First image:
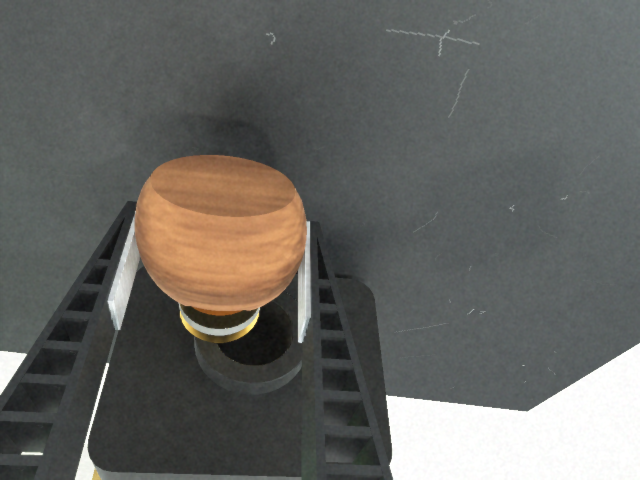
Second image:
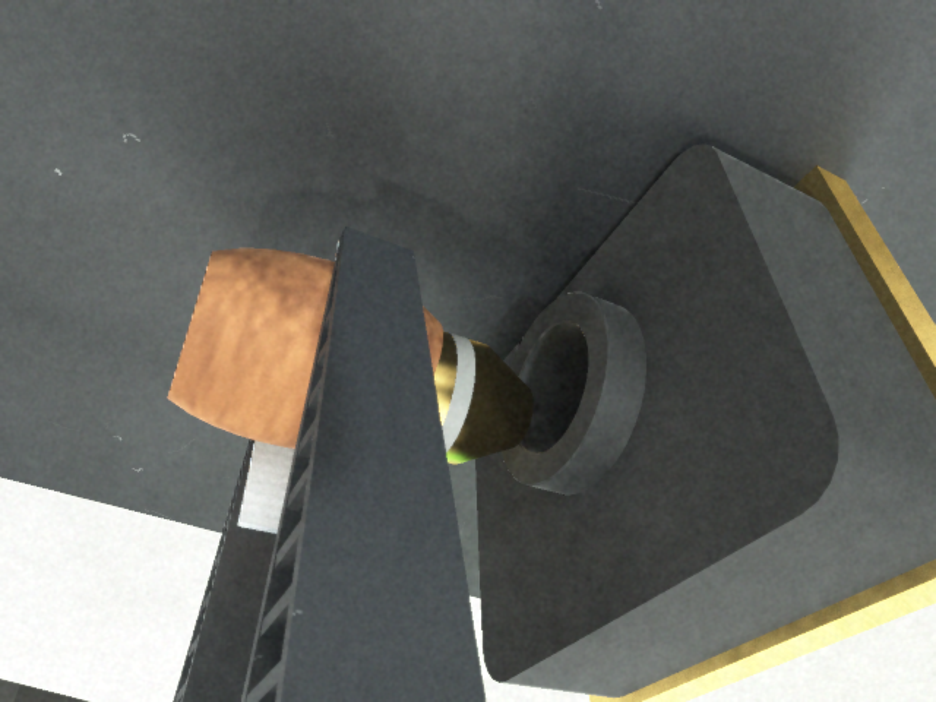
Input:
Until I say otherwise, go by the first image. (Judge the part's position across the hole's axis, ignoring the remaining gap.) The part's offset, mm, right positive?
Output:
-13 mm
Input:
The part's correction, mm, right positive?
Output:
13 mm
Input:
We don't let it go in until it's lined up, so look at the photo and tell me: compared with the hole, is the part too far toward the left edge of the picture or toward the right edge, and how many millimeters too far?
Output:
Toward the left edge, 13 mm
